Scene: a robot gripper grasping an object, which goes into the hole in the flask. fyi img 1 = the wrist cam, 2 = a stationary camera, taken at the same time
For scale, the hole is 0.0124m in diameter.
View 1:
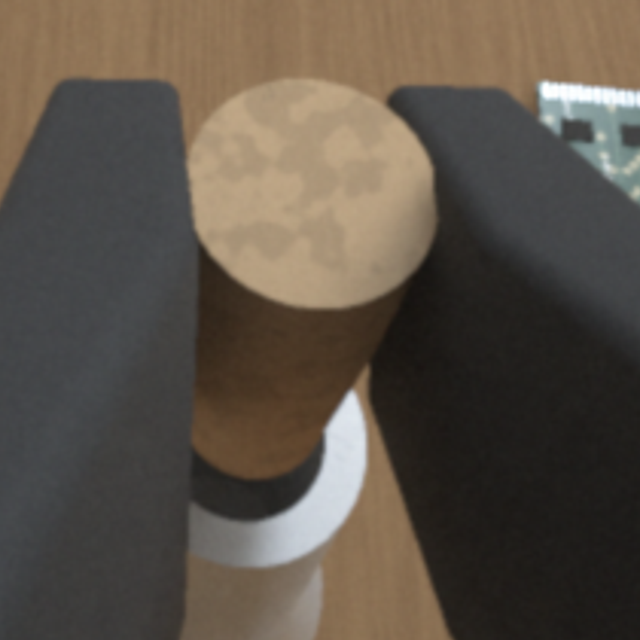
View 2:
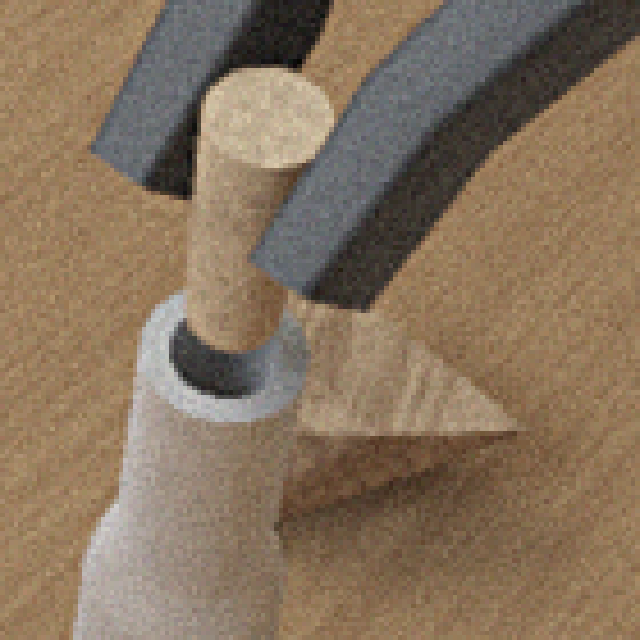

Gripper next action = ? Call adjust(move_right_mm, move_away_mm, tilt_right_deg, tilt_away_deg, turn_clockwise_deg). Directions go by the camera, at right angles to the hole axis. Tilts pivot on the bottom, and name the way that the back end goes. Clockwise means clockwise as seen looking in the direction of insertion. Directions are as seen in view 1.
adjust(0.0, 0.1, 0, 0, 0)
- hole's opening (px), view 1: x=242, y=434
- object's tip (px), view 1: x=251, y=402
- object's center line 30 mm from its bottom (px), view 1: x=305, y=209
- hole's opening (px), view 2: x=225, y=352
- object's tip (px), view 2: x=233, y=312
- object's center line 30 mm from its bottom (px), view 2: x=265, y=132
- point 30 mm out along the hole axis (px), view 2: x=256, y=179
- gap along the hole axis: 7 mm
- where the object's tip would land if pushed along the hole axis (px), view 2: x=225, y=352
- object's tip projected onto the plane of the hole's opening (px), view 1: x=242, y=435
